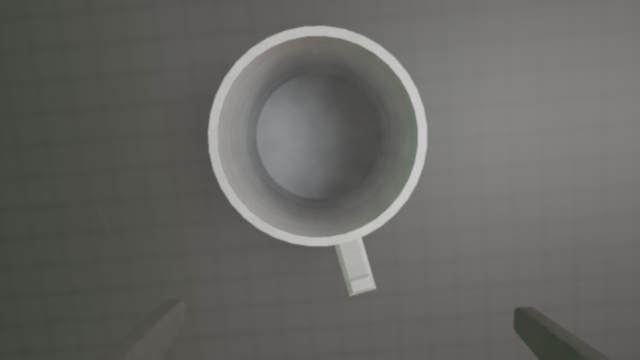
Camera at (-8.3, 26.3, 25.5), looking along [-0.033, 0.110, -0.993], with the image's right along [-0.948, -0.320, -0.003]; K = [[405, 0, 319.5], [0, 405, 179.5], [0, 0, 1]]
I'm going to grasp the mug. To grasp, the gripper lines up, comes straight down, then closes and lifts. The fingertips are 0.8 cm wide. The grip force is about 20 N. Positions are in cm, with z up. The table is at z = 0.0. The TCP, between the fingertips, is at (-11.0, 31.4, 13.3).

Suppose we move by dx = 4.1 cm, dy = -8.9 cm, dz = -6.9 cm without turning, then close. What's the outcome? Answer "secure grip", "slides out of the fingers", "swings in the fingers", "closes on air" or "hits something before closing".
slides out of the fingers
